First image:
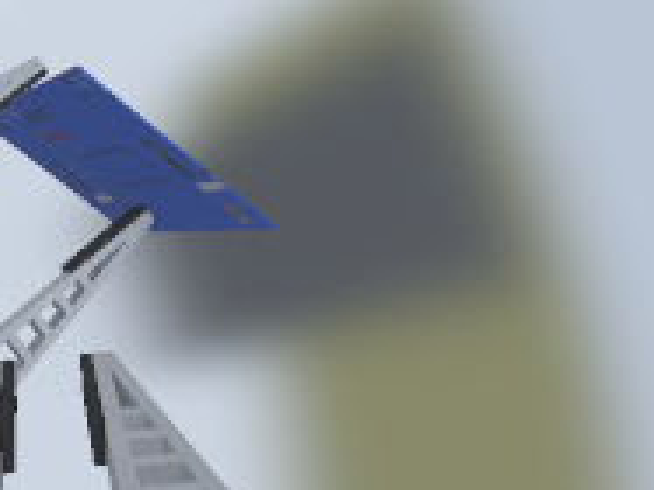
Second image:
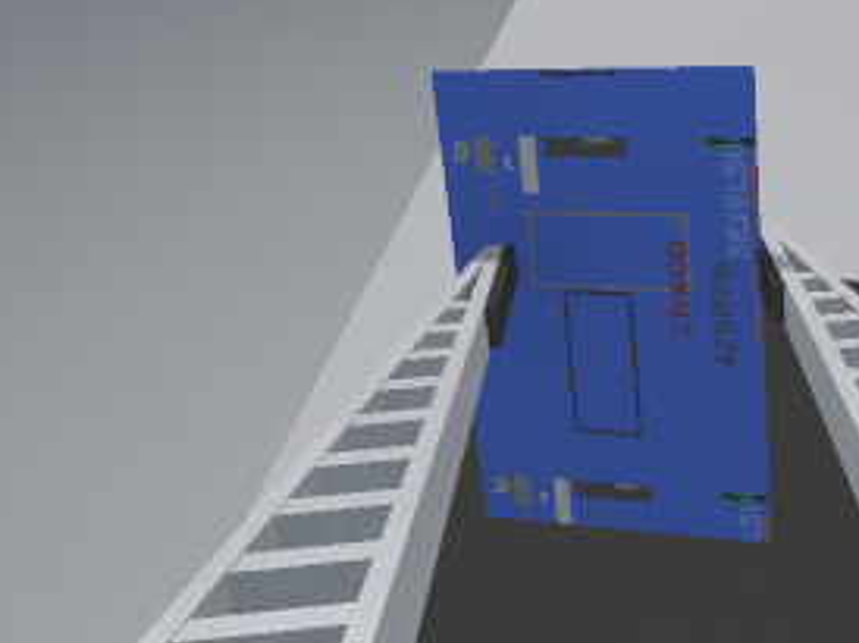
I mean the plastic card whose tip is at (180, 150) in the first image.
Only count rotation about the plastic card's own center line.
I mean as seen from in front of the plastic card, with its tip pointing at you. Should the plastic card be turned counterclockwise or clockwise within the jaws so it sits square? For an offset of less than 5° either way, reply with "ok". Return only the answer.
Clockwise
